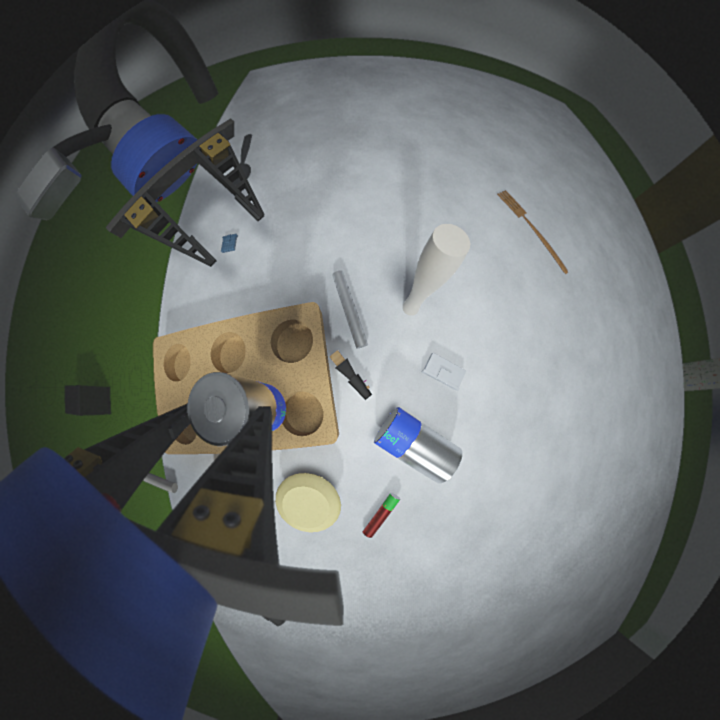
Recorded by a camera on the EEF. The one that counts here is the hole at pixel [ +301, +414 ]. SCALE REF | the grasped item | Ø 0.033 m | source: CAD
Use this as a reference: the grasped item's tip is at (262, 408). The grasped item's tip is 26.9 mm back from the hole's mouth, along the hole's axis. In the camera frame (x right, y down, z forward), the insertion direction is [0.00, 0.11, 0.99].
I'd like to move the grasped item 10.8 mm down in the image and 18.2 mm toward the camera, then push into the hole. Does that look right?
No. Tilt the grasped item's back end 3 degrees down in the image, pivoting on its tip. Then make that move, and slide it straight in.

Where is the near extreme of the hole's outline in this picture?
(322, 408)

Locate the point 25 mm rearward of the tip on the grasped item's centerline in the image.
(247, 408)

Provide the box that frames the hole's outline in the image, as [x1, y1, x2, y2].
[279, 391, 323, 436]

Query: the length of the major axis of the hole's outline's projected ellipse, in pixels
45 px

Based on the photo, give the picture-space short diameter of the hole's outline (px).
43 px

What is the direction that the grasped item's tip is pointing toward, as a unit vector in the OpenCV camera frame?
[-0.02, 0.17, 0.99]

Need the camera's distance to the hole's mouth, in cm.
19.6 cm

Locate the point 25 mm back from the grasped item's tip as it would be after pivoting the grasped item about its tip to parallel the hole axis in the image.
(246, 410)

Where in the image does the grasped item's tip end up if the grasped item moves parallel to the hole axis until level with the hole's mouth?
(274, 406)
